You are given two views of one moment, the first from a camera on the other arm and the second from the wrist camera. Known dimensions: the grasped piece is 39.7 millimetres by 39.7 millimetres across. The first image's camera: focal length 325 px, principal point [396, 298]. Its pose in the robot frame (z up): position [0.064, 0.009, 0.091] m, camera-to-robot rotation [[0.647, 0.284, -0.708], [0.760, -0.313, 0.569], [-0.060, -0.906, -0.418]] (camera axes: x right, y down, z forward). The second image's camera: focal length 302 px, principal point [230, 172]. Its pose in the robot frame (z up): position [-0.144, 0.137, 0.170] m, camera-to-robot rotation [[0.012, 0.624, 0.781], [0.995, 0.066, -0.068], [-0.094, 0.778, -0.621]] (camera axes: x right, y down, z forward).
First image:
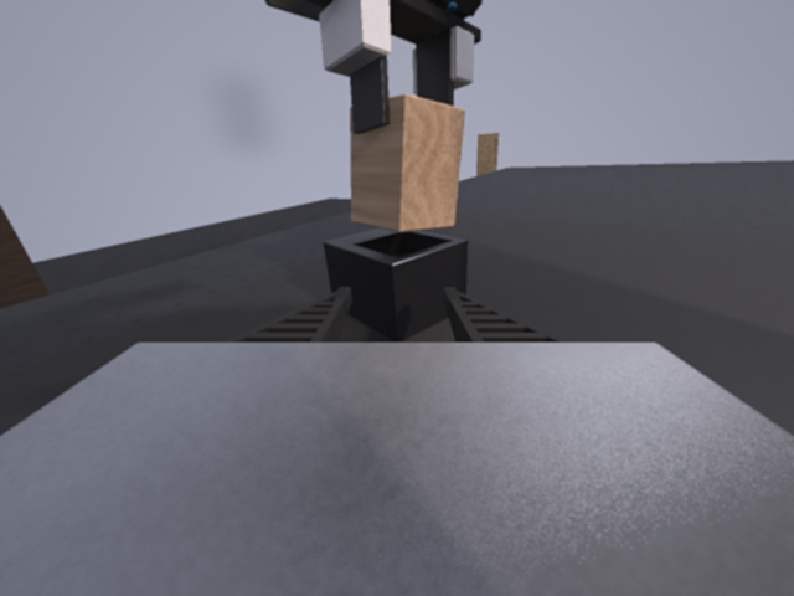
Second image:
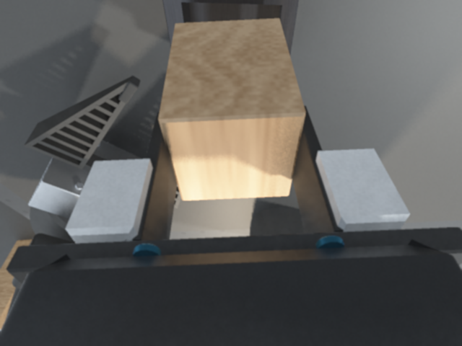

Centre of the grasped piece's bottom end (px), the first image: [402, 224]
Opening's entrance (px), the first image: [401, 242]
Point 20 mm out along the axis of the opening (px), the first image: [399, 205]
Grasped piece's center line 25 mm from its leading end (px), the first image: [404, 175]
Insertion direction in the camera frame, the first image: [0.06, 0.91, 0.42]
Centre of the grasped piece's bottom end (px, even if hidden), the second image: [229, 66]
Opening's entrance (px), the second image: [231, 51]
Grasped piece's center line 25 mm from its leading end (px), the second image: [231, 103]
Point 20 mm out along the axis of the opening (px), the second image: [227, 77]
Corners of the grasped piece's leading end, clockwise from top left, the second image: [177, 24], [277, 19], [270, 99], [191, 103]
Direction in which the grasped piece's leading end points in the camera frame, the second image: [-0.03, -0.78, 0.62]
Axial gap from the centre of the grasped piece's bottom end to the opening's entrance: 10.2 mm
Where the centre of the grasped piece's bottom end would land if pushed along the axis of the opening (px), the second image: [231, 53]
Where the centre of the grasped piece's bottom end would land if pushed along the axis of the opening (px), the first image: [403, 242]
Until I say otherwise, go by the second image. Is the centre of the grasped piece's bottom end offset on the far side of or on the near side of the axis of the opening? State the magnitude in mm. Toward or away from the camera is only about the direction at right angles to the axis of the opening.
Far side, 1.3 mm
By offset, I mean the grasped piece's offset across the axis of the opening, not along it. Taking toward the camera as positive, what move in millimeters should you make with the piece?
1.3 mm
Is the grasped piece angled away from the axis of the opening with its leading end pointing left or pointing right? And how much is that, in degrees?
Left, 7.1°
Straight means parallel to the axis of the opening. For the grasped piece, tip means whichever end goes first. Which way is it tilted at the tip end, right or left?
left
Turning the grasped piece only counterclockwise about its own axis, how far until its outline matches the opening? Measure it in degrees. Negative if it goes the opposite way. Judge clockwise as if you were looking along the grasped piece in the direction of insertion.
-1.3
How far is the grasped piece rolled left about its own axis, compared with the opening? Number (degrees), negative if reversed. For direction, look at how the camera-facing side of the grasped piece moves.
1.3
